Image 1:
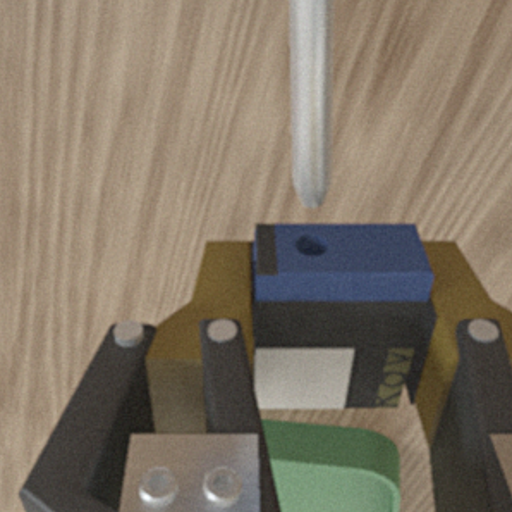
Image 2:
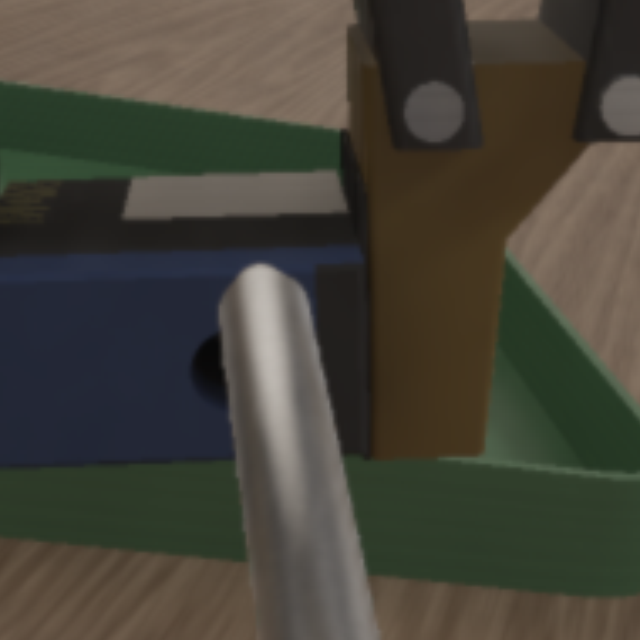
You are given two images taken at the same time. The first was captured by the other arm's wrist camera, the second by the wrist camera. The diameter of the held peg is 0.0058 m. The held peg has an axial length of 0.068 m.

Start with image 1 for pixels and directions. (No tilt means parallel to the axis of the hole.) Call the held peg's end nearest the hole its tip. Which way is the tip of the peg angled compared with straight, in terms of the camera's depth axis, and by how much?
Toward the camera, 13°

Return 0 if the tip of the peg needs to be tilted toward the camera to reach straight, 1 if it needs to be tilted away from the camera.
1

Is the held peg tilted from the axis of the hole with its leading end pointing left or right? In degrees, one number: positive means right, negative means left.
5

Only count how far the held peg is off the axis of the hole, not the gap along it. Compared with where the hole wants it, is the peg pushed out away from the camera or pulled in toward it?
Pulled in

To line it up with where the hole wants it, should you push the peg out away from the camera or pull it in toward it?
Push out
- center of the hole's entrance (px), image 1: (311, 245)
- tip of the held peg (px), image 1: (312, 203)
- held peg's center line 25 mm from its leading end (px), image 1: (311, 27)
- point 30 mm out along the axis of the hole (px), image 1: (326, 89)
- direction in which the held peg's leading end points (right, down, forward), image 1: [0.06, 0.89, 0.45]
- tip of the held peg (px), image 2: (259, 286)
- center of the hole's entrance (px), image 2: (231, 370)
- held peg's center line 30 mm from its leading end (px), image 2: (304, 557)
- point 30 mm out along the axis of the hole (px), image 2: (232, 512)
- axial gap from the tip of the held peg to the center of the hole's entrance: 17 mm
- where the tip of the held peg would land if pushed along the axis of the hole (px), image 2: (255, 233)
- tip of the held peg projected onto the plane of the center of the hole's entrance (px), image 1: (304, 284)

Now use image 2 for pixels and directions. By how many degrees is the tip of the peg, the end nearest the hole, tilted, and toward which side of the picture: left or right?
4° to the left

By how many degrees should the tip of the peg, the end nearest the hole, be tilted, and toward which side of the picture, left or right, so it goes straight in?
4° to the right
